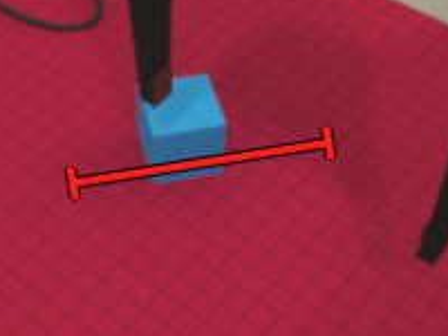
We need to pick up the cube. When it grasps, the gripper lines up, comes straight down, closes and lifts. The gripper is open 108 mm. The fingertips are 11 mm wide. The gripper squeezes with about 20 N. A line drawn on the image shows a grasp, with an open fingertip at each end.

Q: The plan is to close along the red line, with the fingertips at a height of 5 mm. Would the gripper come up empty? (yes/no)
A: no
